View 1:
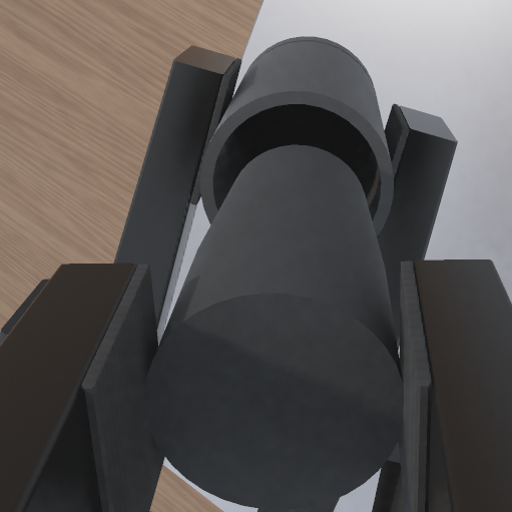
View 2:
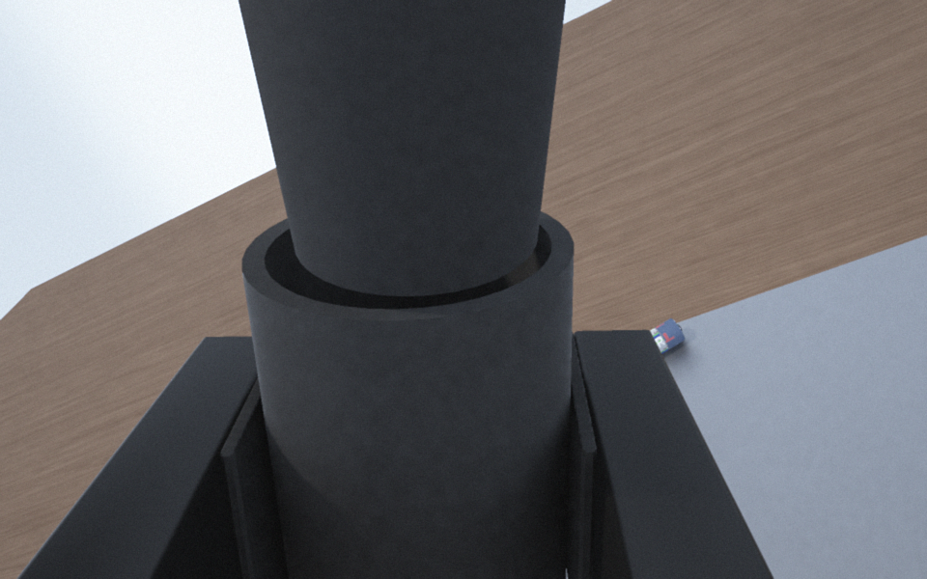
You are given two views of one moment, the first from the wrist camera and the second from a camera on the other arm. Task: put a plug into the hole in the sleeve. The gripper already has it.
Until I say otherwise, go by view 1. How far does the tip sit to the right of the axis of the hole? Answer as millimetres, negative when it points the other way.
0.5

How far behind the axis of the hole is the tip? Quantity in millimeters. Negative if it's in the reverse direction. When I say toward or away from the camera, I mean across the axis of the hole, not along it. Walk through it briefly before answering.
View 1: tip at [297, 209], hole at [297, 186]
View 2: tip at [416, 234], hole at [409, 245]
Let g be the gap along the axis, d the offset away from view 1's camera, and s the offset to the right in view 1
s ≈ 0.5 mm
In view 1 it looks 3.1 mm out along the axis: 0.3 g + 0.96 d - 0.01 s = 3.1
In view 2 it looks 0.8 mm out along the axis: 0.93 g - 0.38 d + 0.02 s = 0.8
Solving: g = 1.9 mm, d = 2.6 mm
Final answer: 2.6

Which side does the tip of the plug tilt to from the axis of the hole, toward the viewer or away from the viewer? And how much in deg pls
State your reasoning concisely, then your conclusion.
If it were straight, the plug would be seen about 19° from end-on
It's seen about 24° from end-on
Its rear end leans 24 - 19 = 5° away from the viewer, so its tip points toward the viewer
Final answer: toward, 5 degrees
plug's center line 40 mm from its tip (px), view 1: [279, 372]
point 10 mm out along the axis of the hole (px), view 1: [294, 209]
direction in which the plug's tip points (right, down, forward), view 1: [0.01, -0.40, 0.91]
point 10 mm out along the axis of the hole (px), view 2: [401, 126]
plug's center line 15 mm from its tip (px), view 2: [406, 43]
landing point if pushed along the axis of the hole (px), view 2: [417, 257]
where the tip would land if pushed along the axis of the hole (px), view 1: [298, 205]
